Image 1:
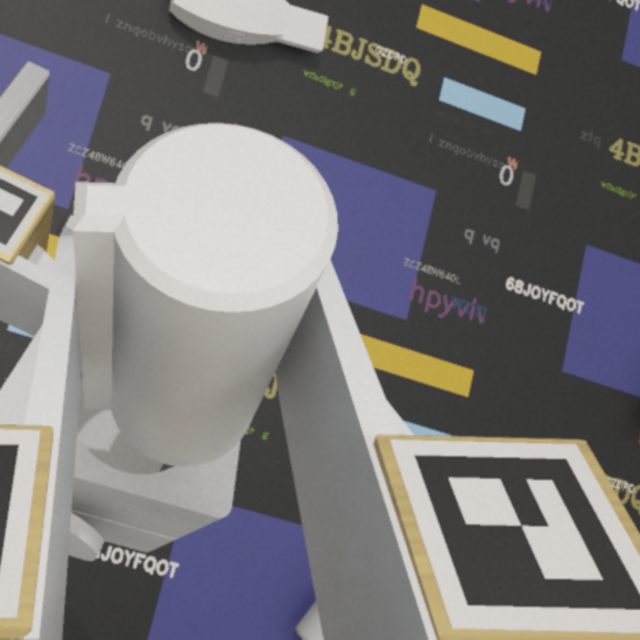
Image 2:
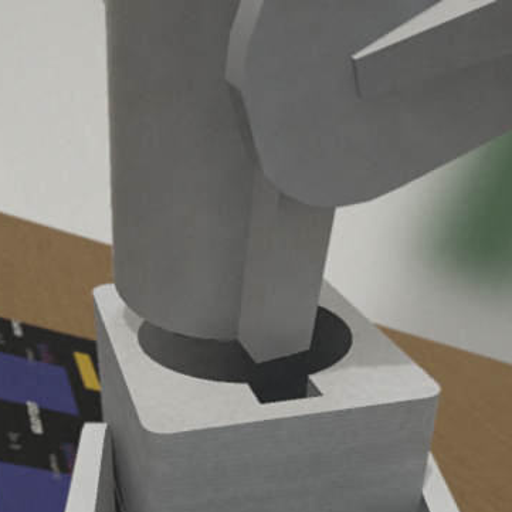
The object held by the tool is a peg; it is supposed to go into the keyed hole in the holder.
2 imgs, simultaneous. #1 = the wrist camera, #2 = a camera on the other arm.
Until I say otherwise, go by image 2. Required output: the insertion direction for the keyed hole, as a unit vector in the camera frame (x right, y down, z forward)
[0.02, 0.85, 0.53]
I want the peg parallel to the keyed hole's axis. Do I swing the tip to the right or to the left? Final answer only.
Right
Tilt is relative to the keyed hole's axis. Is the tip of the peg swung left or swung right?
It's swung left.
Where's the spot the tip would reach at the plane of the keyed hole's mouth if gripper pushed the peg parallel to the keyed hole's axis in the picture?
(215, 312)
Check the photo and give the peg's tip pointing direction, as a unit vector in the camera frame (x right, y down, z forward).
[-0.03, 0.71, 0.71]
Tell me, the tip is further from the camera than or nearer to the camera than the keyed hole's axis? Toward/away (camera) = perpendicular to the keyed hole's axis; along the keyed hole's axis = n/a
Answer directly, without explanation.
Further
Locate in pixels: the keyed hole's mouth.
(243, 332)
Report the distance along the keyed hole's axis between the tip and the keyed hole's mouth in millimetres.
3 mm
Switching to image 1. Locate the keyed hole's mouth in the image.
(137, 400)
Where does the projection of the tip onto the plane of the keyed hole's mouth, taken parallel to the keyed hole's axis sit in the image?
(174, 402)
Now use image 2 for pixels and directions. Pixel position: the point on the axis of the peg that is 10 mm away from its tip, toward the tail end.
(222, 198)
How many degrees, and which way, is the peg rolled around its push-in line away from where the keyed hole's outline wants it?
10.8° counterclockwise.
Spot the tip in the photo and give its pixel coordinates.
(216, 284)
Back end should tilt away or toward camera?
away
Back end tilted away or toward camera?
toward
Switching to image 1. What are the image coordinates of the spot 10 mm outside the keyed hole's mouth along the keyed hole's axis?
(156, 380)
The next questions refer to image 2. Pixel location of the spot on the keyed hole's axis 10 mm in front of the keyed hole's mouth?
(246, 237)
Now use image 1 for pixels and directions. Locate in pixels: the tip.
(180, 396)
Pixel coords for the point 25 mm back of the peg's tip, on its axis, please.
(197, 323)
